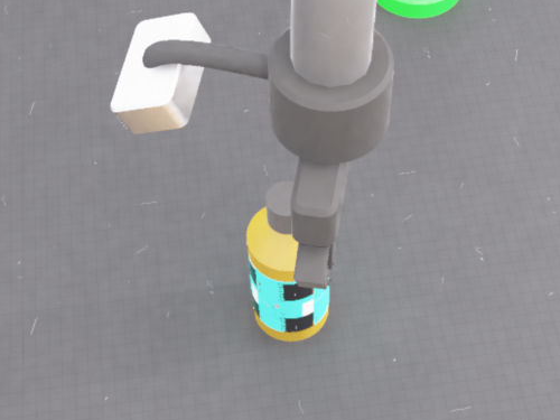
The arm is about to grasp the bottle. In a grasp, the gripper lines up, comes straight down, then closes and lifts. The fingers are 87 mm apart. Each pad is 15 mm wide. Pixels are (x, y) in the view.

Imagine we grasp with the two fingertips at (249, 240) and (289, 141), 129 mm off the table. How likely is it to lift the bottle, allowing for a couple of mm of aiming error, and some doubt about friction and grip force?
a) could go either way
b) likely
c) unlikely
c
